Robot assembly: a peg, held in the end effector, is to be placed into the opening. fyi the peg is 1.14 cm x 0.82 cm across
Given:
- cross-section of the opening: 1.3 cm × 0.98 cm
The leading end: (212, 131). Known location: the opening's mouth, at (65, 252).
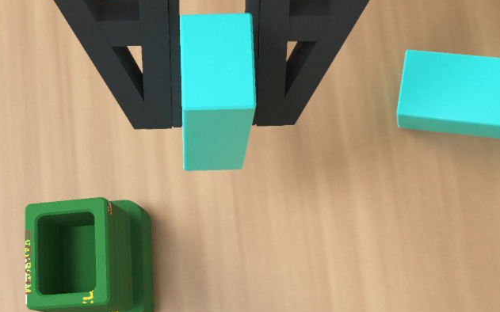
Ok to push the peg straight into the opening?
Not yet. Tilt the peg's rear end 13° to the left, pivoting on its leading end. Shift the peg 27.5 mm to the left and 13.8 mm toward the bottom of the picture. Then push it straight in.

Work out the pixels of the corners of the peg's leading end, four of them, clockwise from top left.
(181, 93), (239, 91), (243, 169), (183, 171)

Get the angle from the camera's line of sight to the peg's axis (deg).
17°

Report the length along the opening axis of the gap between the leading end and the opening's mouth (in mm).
17.0 mm
